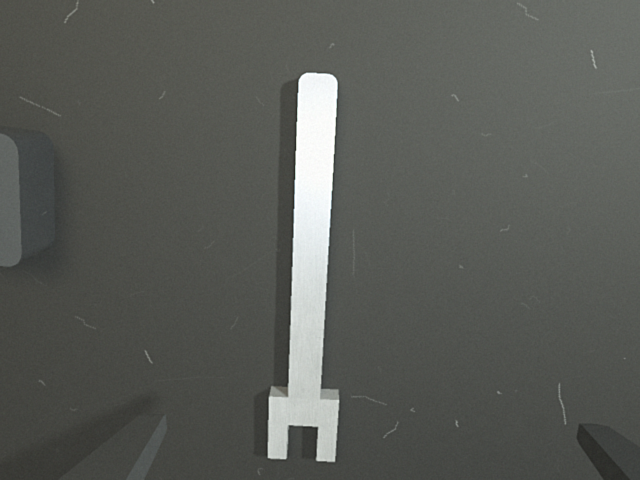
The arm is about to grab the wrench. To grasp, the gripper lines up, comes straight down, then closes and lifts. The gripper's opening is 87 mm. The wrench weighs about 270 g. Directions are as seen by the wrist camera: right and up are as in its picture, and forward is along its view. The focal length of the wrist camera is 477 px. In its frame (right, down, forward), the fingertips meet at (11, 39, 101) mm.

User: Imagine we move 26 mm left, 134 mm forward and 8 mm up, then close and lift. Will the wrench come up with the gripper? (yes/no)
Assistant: yes
